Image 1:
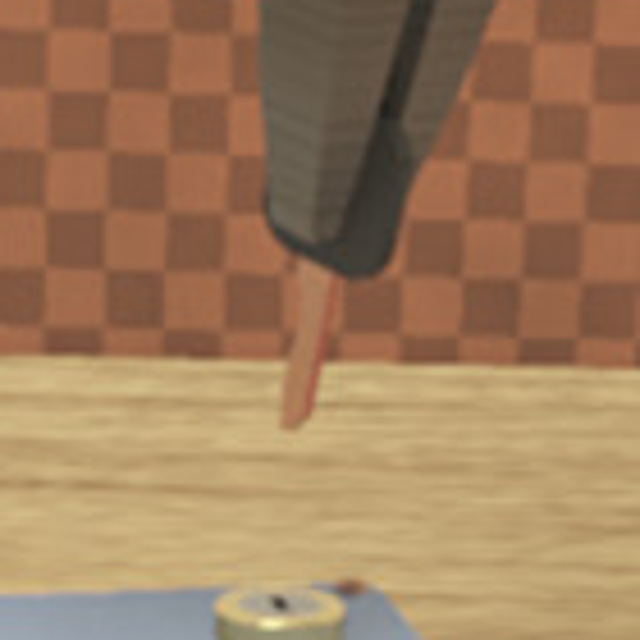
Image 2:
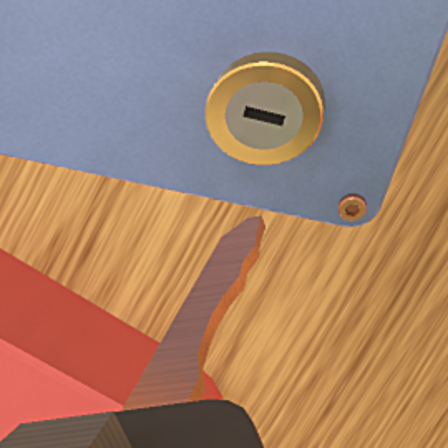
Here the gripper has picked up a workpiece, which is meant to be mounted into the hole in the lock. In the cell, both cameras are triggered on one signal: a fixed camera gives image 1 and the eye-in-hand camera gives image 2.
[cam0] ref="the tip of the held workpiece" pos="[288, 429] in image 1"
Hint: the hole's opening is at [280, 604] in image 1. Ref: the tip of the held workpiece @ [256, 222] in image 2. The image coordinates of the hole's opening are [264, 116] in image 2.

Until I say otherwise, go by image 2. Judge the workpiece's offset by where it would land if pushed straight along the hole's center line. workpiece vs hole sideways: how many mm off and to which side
3.4 mm, right
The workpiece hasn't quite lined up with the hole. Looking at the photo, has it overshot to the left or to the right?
It has overshot to the right.
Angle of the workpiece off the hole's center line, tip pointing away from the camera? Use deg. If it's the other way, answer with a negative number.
-7
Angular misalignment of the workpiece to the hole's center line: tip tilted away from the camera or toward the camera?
toward
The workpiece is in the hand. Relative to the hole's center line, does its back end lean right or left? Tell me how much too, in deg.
left, 9°
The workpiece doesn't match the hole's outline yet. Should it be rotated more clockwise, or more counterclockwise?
It should be rotated more clockwise.
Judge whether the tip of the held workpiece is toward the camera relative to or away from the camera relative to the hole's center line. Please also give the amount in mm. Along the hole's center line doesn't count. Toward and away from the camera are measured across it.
away, 1.1 mm
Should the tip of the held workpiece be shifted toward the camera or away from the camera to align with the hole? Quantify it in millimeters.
toward, 1.1 mm
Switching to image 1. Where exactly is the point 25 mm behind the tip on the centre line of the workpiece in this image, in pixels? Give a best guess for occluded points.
[320, 267]
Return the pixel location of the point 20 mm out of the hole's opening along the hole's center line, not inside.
[284, 471]
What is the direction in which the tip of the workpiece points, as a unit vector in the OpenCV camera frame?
[-0.18, 0.91, 0.38]
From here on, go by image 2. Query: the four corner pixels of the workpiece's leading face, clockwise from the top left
[247, 217], [261, 215], [265, 227], [251, 229]
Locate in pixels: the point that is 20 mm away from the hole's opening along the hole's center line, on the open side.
[240, 185]
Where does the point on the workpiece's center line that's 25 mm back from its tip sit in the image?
[158, 411]
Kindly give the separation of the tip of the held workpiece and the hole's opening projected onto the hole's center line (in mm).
25.4 mm
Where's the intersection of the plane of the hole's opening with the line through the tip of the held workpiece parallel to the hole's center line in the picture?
[283, 126]
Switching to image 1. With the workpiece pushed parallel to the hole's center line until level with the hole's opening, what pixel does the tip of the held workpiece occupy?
[282, 597]
